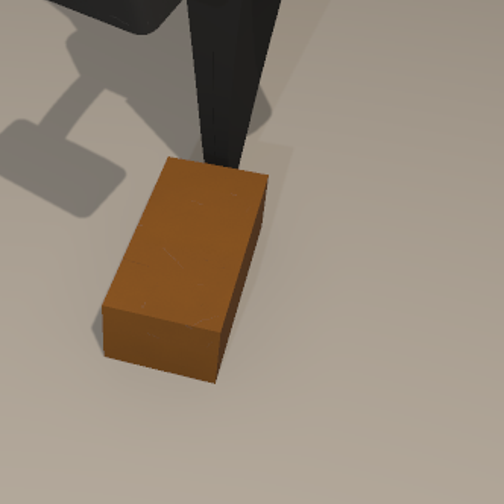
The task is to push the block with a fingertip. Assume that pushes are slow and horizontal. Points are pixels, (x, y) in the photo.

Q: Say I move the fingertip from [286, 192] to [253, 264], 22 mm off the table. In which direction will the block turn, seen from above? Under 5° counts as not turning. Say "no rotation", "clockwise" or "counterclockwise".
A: no rotation
